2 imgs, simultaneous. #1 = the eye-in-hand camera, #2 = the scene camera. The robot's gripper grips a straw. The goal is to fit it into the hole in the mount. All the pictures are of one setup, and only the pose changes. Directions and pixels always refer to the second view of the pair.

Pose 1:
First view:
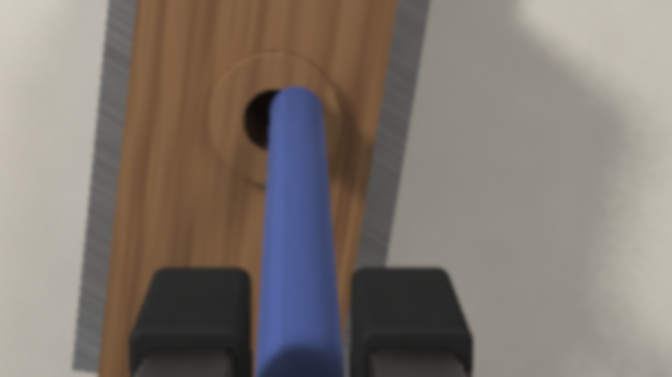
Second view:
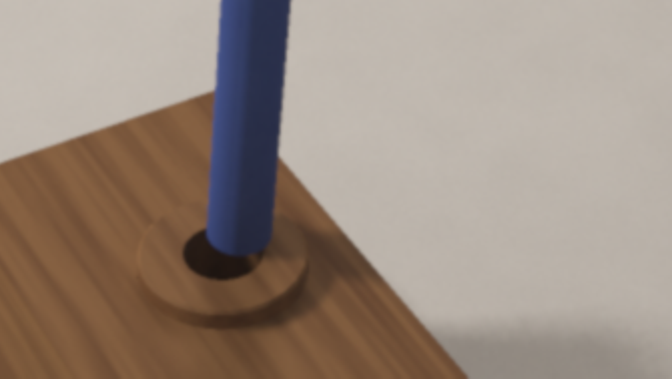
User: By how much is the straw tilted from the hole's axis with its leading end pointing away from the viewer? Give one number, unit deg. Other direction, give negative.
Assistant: 3
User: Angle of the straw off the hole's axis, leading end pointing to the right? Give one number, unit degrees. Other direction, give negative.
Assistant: -3
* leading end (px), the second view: [239, 231]
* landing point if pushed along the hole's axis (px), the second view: [239, 234]
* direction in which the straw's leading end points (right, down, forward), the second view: [-0.08, 0.81, 0.58]
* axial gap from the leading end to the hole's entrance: 0.001 m

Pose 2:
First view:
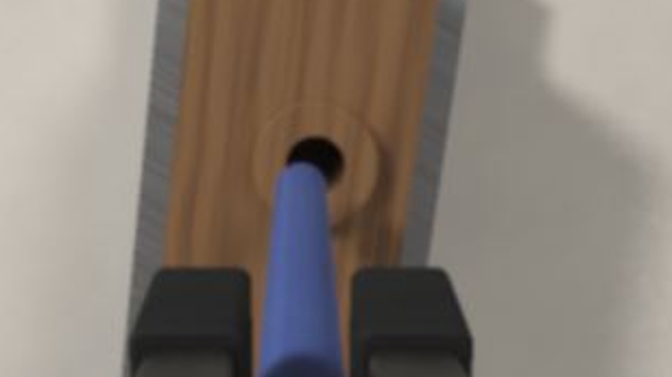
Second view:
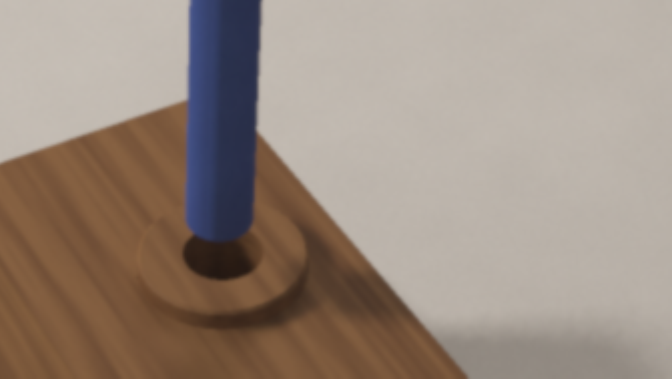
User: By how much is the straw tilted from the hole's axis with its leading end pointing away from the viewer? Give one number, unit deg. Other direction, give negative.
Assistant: 2
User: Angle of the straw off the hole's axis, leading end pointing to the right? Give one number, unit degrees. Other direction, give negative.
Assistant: -1
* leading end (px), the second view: [219, 217]
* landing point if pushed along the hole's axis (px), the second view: [219, 272]
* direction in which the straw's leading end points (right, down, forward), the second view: [-0.05, 0.82, 0.56]
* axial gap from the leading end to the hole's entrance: 0.010 m

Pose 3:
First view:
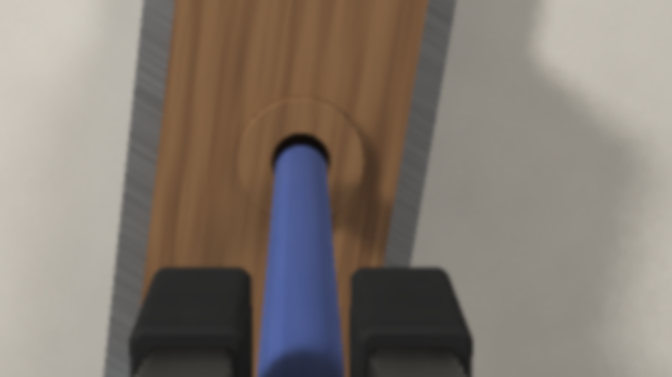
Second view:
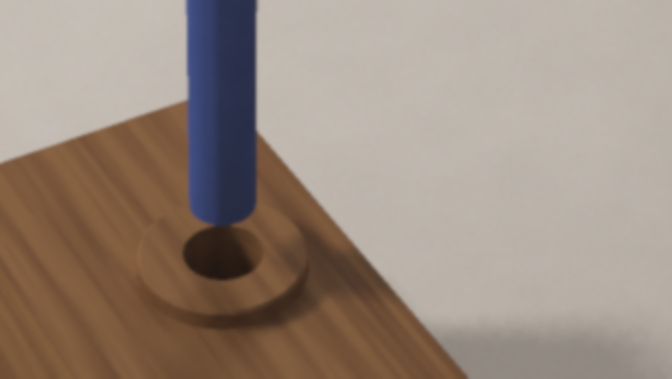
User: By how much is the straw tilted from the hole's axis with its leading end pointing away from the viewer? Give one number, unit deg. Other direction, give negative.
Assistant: 0
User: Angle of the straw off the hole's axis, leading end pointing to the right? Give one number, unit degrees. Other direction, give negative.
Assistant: 0
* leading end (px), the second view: [222, 203]
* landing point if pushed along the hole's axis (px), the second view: [223, 252]
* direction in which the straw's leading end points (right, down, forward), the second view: [-0.03, 0.84, 0.54]
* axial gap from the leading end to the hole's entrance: 0.009 m

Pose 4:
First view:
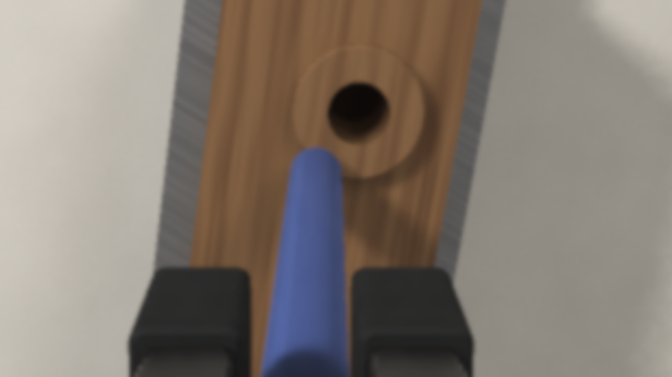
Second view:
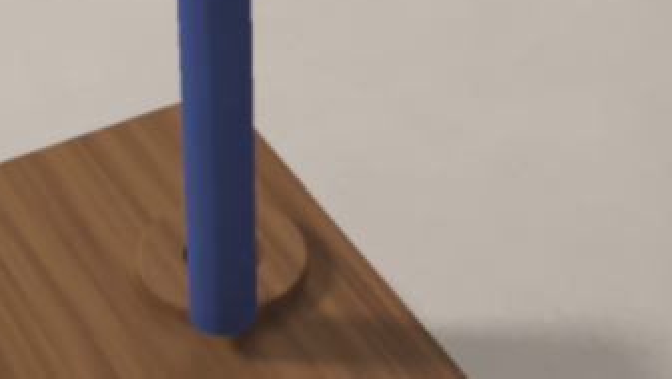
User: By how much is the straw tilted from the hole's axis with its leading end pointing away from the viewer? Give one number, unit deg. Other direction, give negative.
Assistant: 1
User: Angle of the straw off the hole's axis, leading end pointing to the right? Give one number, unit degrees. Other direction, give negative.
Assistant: 1
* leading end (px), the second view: [222, 311]
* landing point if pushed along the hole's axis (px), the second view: [223, 318]
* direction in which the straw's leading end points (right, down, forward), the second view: [-0.01, 0.84, 0.55]
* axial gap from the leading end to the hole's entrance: 0.001 m

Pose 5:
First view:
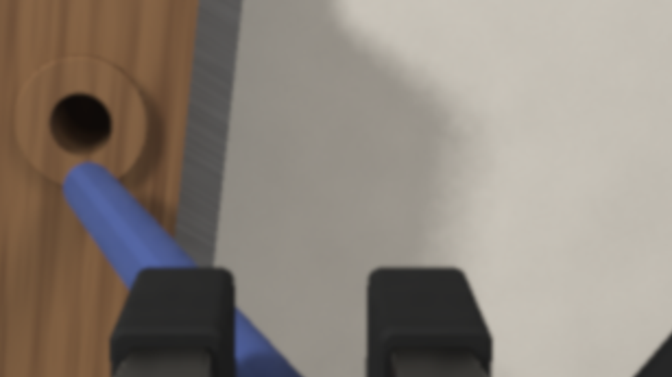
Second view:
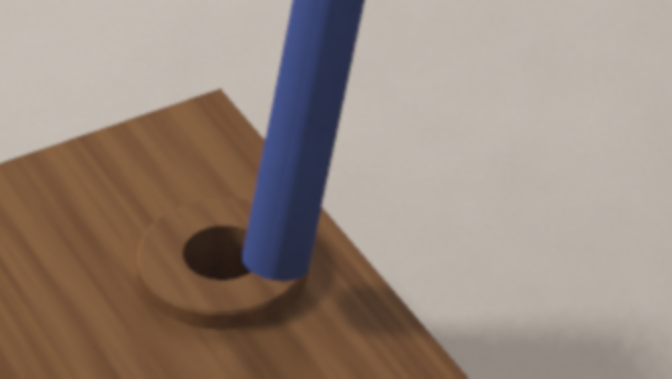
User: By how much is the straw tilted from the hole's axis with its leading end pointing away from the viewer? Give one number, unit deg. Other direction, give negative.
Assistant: -8
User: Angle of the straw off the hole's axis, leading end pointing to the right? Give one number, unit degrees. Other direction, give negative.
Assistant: -9
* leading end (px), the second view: [275, 260]
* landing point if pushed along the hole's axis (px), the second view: [275, 290]
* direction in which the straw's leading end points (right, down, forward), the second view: [-0.18, 0.90, 0.41]
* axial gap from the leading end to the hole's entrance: 0.005 m

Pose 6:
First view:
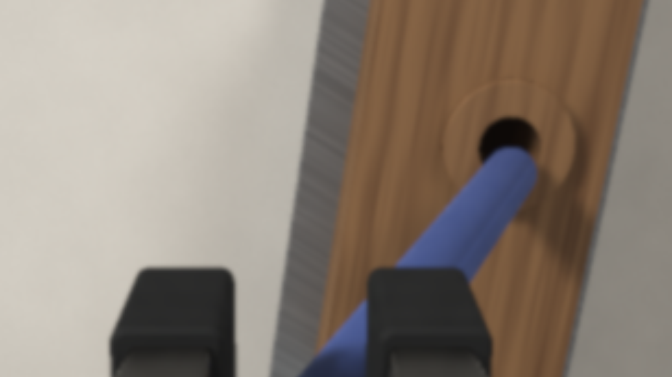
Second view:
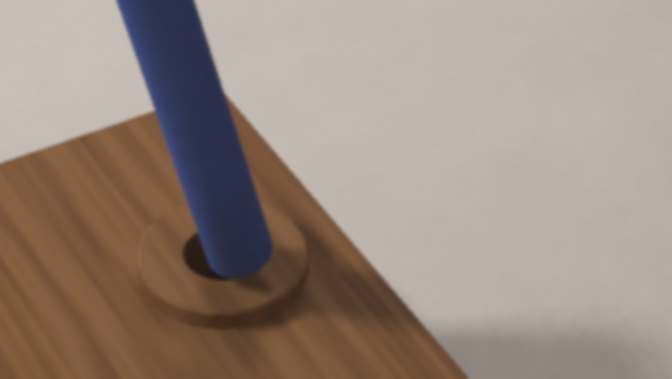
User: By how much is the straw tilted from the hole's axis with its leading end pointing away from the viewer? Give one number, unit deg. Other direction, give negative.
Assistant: 9
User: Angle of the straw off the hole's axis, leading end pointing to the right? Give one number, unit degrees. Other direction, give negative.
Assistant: 12
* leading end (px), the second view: [240, 250]
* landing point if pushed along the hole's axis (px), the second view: [240, 268]
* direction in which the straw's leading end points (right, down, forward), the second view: [0.17, 0.73, 0.66]
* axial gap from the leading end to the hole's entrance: 0.003 m
